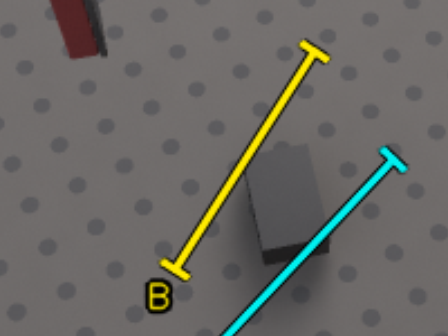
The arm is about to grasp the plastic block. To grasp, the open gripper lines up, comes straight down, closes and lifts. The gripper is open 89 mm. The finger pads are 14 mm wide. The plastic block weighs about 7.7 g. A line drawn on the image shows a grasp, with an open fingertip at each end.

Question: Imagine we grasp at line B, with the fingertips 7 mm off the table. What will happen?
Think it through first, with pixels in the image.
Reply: Open fingertips: [175, 269] and [314, 51]
Way in: clear.
The fingers overlap it by 6 mm from their tips.
They meet a corner or a slope.
That's too steep for friction to hold.
Answer: It slips out as the fingers close.
